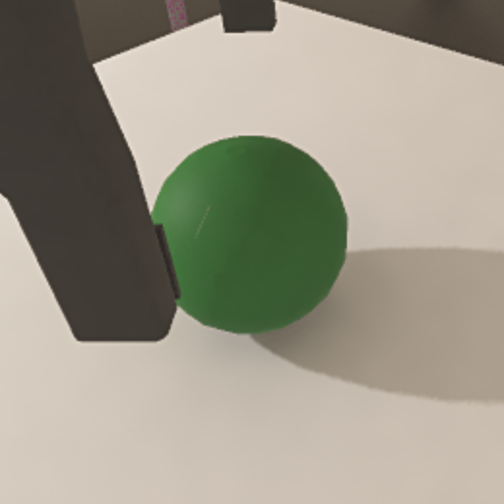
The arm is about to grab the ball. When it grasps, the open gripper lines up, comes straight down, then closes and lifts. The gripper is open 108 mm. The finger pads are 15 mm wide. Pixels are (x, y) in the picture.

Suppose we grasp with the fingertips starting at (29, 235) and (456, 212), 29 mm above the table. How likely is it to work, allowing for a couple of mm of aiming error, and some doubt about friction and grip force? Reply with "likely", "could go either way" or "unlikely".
likely
